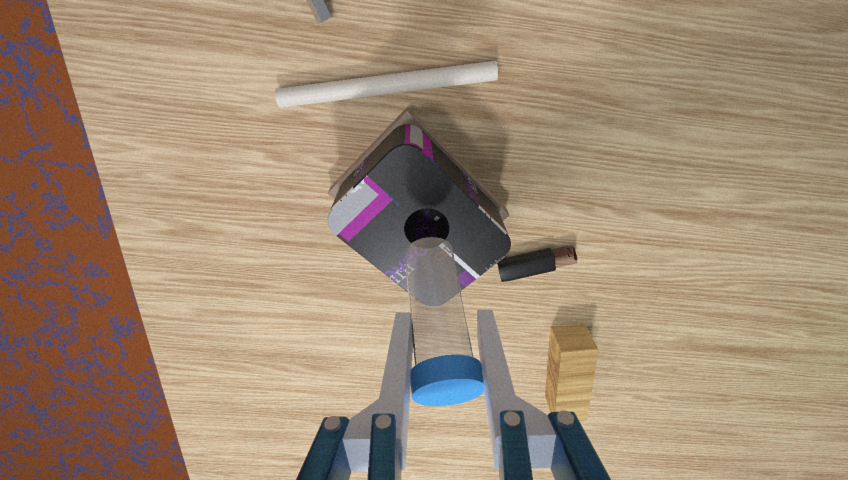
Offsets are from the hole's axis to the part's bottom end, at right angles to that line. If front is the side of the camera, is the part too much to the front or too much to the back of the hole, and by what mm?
Too much to the front, 2.2 mm.

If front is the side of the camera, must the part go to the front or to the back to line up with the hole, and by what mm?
To the back, 2.2 mm.

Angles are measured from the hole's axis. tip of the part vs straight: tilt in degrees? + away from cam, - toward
-21°

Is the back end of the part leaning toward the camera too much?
No

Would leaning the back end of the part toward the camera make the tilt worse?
No

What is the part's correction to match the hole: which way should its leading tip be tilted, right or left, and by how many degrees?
Right, 4 degrees

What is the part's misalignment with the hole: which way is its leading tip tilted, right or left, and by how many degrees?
Left, 4 degrees
